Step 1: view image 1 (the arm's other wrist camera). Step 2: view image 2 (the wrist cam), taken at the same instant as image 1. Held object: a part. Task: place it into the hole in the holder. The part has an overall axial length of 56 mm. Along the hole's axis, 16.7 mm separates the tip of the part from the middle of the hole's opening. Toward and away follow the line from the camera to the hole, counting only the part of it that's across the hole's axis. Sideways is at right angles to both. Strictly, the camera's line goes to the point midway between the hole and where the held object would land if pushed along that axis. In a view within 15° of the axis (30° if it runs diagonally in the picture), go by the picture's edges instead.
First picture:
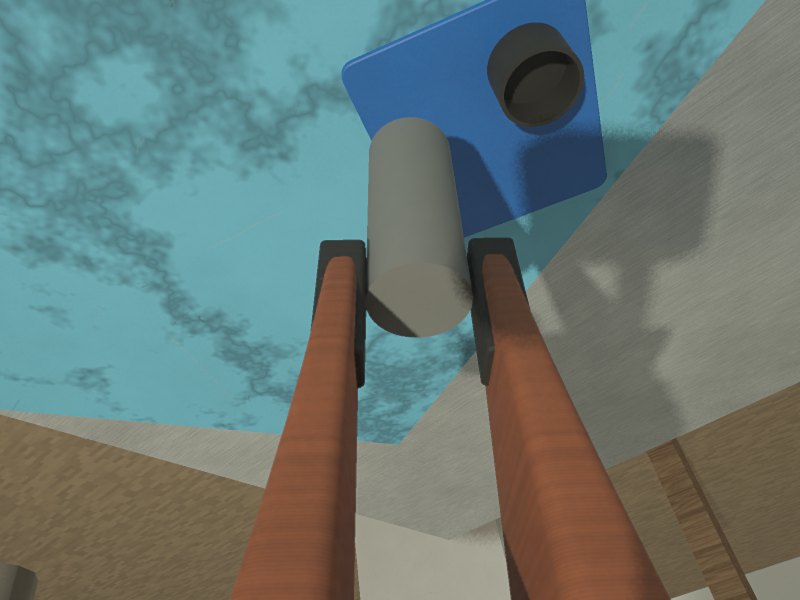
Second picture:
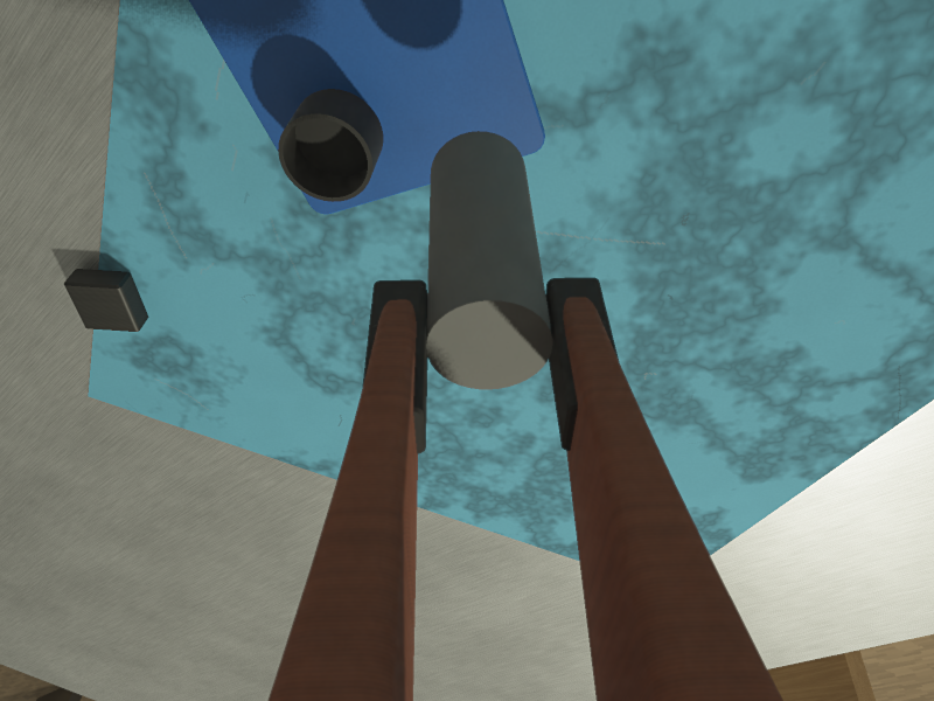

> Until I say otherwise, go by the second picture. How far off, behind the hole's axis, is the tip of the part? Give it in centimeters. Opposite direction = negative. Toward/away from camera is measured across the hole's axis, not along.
-2.11
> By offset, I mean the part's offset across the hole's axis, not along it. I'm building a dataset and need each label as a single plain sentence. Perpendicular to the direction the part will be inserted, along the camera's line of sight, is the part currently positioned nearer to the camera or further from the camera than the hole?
It is positioned nearer to the camera.
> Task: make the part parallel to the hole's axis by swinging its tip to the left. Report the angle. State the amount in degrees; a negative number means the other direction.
-7.3
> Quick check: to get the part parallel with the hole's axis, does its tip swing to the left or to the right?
right
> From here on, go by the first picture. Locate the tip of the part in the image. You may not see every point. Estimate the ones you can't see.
(409, 154)
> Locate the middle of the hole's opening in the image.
(541, 88)
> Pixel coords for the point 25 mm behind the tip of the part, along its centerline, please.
(413, 211)
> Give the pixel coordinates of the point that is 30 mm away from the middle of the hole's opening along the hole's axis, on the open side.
(577, 148)
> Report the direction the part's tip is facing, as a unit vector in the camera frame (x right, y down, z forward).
[-0.02, -0.72, 0.70]
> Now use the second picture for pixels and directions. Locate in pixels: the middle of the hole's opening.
(325, 159)
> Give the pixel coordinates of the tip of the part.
(478, 175)
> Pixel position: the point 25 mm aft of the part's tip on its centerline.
(482, 241)
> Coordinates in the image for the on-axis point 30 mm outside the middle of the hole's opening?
(293, 223)
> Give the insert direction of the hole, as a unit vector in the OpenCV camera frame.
[0.10, -0.68, 0.73]
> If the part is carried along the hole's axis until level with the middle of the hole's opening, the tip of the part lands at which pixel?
(483, 141)
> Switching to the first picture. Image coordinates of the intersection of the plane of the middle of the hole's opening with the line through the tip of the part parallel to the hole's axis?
(400, 121)
